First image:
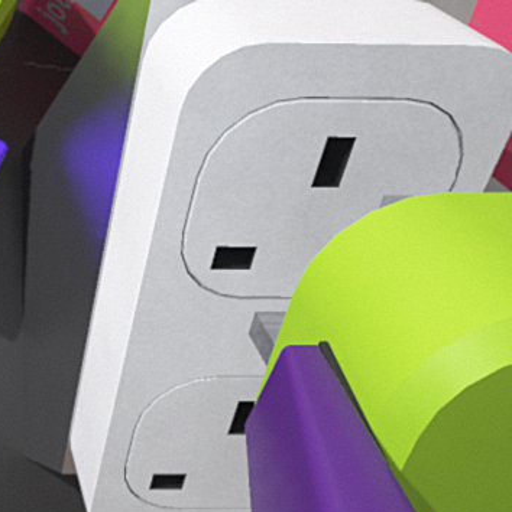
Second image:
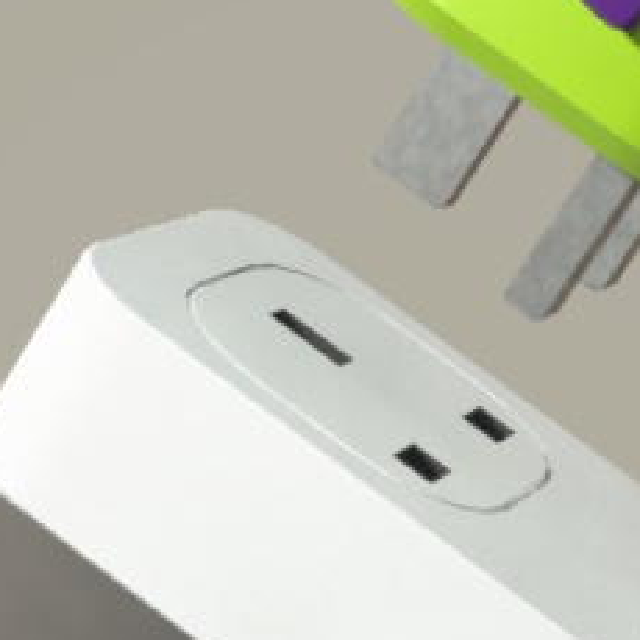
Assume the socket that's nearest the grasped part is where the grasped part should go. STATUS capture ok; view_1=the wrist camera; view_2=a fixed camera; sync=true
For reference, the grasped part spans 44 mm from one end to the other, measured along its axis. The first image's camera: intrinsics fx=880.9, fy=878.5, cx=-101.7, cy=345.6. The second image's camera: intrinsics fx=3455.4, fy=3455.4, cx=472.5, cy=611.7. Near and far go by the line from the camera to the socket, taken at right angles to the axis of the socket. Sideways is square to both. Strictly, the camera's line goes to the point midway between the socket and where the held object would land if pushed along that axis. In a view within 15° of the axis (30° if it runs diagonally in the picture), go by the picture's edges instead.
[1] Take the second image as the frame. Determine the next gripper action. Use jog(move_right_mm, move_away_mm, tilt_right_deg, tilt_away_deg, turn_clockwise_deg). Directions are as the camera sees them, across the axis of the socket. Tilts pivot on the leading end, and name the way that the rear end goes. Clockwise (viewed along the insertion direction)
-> jog(-0.2, 0.0, 0, 0, 0)
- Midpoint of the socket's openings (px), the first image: (317, 206)
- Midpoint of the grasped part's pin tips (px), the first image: (367, 266)
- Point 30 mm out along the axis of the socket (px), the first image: (410, 317)
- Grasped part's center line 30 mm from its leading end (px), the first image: (484, 407)
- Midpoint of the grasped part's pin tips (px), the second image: (476, 232)
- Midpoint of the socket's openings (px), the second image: (375, 384)
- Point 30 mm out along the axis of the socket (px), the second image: (548, 118)
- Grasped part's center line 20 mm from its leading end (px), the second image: (594, 51)
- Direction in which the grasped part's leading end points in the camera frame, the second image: [-0.53, 0.78, 0.33]
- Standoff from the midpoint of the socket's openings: 1.74 cm
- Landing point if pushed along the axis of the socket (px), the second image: (376, 385)
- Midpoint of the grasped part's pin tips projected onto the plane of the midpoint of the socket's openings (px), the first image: (317, 207)
